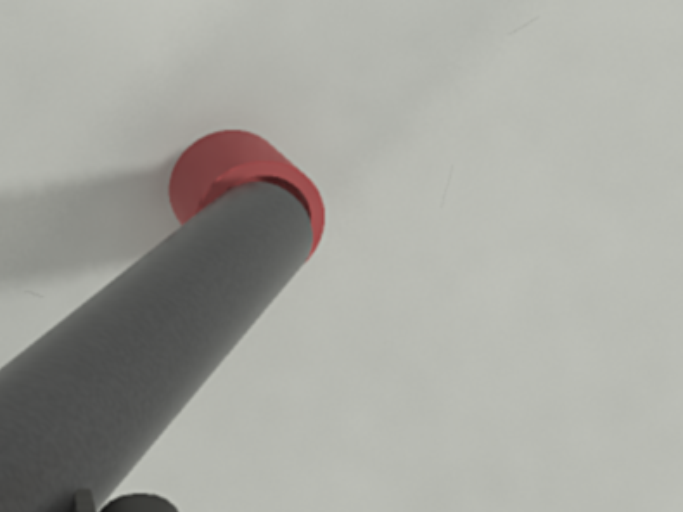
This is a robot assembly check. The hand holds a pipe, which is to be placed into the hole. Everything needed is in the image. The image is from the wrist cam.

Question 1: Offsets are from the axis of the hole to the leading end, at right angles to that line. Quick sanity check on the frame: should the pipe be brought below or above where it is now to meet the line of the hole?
Below
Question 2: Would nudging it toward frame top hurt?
Yes
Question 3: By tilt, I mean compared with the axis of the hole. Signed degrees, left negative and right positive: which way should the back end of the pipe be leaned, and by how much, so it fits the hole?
+33°
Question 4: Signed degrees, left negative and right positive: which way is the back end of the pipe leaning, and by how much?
-33°
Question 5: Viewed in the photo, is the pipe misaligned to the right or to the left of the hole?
Left
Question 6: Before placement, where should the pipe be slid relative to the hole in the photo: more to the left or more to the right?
It should be slid more to the right.
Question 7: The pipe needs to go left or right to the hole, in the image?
Right
